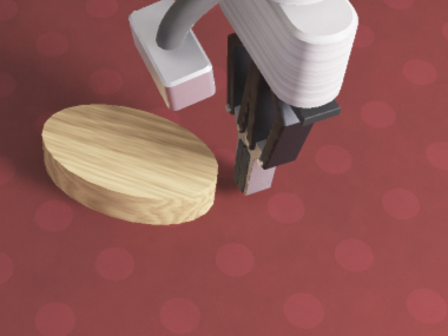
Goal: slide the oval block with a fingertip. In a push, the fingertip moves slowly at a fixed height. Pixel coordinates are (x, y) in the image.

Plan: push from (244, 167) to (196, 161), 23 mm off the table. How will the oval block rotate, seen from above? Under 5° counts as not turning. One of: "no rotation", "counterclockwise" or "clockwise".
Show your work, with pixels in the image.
In the image, it goes mostly left.
The center of mass is at (128, 163). Projected to the push's height, it's at (129, 154).
The push's line passes through the center of mass.
Pushing left, through the center of mass, slides it with almost no turn.
Answer: no rotation
